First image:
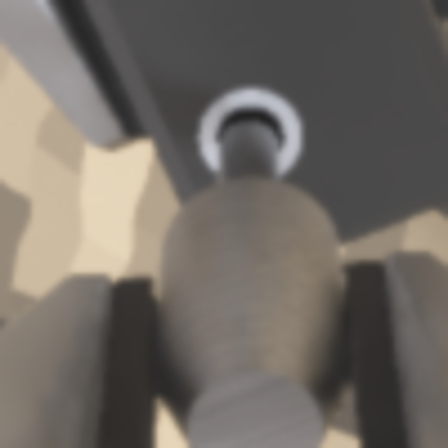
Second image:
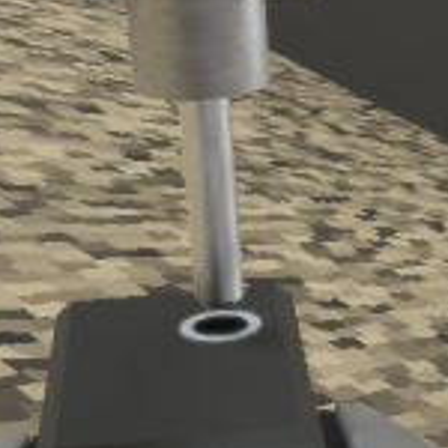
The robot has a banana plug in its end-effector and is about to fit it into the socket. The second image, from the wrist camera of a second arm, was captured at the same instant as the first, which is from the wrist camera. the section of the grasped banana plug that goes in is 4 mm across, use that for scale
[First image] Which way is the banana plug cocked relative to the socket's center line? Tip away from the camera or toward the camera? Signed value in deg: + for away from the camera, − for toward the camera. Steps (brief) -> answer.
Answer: Tip at (248, 147)
30 mm back along its center line: (253, 352)
If it were straight, that would be at (252, 352)
The difference has a component of 0.6 px toward the camera
At about 16.71 px/mm, that's 0.6 / 16.71 = 0.0 mm
Its rear end leans asin(0.0 / 30) = 0° that way
So: 0

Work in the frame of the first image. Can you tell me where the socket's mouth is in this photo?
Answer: (250, 137)

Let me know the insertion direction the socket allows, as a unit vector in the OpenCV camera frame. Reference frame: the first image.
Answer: [-0.07, -0.33, 0.94]

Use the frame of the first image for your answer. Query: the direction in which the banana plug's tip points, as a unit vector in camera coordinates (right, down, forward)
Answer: [-0.07, -0.33, 0.94]

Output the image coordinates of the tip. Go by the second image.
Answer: (220, 301)

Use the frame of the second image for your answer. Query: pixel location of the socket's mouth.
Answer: (220, 325)

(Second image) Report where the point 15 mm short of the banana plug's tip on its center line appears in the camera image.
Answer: (205, 121)

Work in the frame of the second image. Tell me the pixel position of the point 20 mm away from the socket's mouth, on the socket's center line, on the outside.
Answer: (201, 85)

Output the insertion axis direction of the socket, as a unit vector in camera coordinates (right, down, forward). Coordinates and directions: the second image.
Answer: [0.06, 0.94, 0.32]

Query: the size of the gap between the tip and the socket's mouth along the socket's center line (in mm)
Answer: 2.2

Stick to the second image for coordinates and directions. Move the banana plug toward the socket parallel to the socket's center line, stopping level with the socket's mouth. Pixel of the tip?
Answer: (222, 326)

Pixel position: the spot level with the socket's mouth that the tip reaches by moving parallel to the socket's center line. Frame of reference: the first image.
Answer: (247, 135)
